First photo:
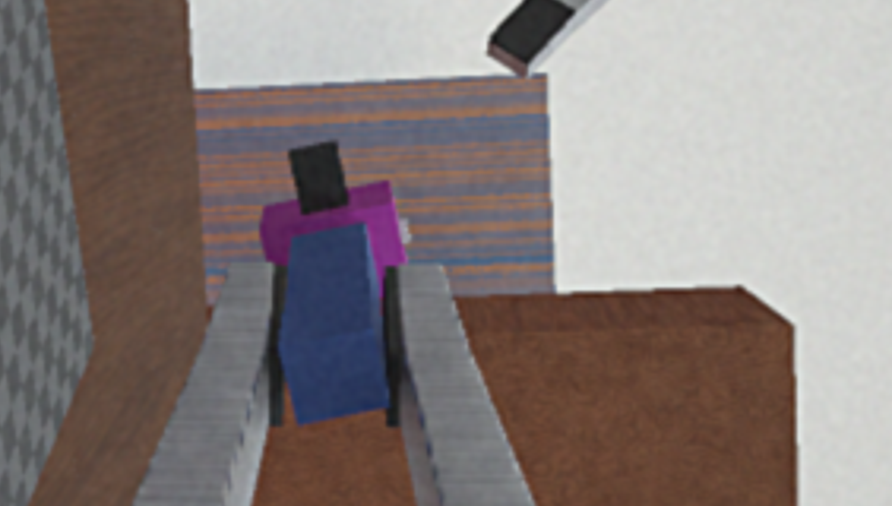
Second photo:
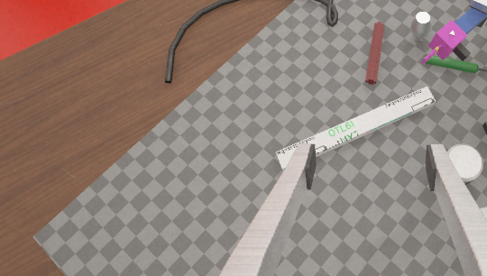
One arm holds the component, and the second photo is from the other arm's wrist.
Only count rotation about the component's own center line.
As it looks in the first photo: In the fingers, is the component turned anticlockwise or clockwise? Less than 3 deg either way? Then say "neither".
anticlockwise
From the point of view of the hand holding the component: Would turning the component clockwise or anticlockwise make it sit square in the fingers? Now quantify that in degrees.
12.6 deg clockwise
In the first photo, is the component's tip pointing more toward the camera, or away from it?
away
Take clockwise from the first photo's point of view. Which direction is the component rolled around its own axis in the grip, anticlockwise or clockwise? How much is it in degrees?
12.6 deg anticlockwise
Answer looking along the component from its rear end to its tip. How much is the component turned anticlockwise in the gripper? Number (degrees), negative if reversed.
+12.6
